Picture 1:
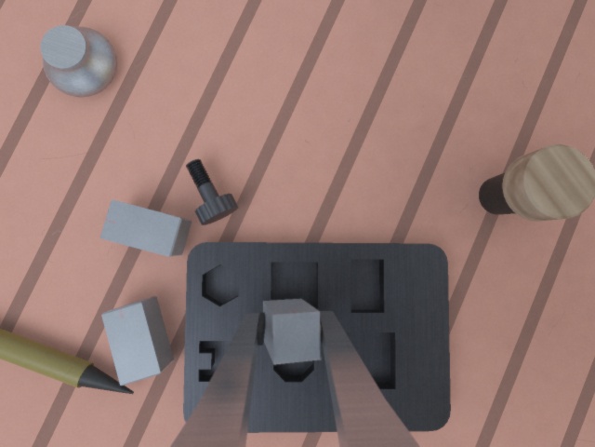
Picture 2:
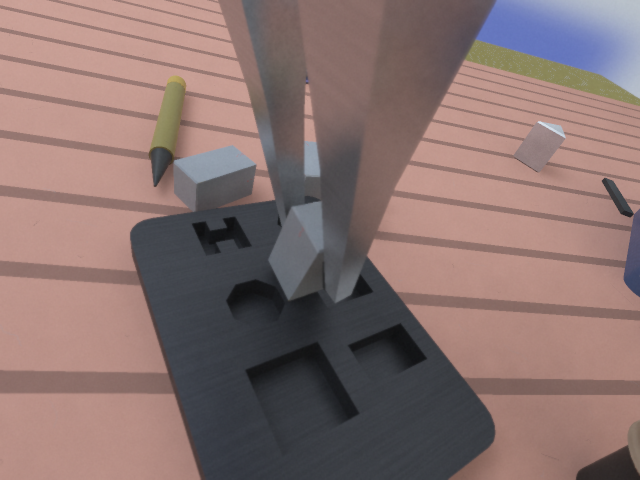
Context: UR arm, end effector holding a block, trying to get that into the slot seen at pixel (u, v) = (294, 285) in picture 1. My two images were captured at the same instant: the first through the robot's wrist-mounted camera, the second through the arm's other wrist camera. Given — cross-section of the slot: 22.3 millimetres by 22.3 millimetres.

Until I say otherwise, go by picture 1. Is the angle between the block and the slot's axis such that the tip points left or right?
Left
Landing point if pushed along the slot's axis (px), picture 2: (297, 277)
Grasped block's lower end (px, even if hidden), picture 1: (282, 319)
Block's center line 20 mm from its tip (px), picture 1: (290, 329)
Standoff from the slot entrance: 1.8 mm
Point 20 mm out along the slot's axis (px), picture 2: (352, 243)
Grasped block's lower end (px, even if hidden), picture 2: (298, 274)
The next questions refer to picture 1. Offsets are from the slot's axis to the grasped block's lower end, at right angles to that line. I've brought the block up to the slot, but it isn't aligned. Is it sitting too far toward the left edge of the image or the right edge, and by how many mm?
The left edge, 5.5 mm
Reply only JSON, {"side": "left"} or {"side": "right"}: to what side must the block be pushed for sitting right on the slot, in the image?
{"side": "right"}
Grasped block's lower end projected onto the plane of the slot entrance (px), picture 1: (282, 318)
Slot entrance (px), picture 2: (336, 278)
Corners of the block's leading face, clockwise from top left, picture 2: (270, 261), (307, 251), (326, 286), (289, 299)
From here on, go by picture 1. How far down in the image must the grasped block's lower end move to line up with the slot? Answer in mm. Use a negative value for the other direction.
-15.2
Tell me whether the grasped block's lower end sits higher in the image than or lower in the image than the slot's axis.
Lower
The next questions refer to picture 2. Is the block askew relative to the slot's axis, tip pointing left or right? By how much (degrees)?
8 degrees left
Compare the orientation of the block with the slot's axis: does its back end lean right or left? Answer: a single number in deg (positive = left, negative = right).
-8
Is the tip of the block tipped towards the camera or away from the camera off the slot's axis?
Away
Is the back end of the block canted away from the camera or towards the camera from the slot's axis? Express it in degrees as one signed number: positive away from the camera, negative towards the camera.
-7
